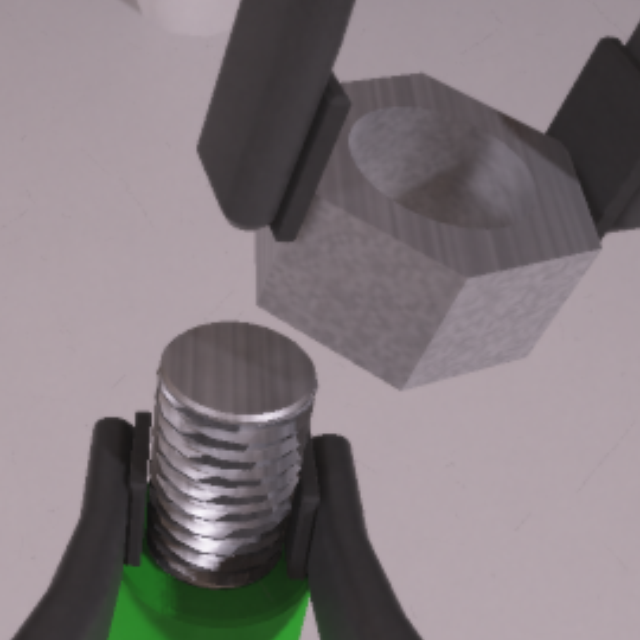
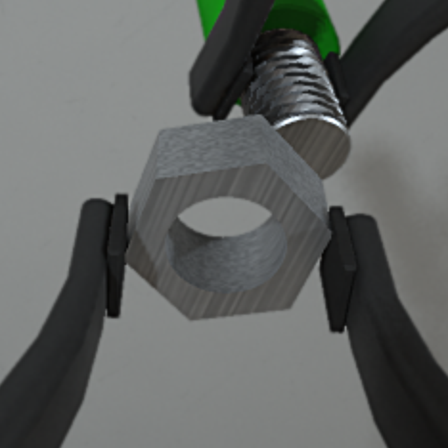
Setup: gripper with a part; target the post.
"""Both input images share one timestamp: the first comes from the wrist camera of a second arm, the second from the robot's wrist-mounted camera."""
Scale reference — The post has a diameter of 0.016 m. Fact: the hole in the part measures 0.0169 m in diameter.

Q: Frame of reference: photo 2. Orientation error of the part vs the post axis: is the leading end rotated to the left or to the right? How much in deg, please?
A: Right, 4 deg
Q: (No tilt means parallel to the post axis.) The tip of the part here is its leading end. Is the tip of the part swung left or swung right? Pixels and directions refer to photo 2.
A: It's swung right.
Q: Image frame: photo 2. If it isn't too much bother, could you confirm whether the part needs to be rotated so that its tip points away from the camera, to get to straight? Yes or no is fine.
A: No
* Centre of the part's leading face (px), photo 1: [384, 279]
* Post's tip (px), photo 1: [238, 365]
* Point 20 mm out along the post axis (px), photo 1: [264, 185]
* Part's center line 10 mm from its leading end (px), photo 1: [426, 197]
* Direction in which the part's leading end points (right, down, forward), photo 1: [-0.18, 0.65, 0.74]
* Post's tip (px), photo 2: [303, 153]
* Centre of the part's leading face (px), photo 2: [223, 192]
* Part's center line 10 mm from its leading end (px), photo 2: [225, 231]
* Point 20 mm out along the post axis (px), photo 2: [331, 245]
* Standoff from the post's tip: 8 mm
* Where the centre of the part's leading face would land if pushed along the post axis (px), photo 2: [217, 158]
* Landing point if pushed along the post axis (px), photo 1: [368, 345]
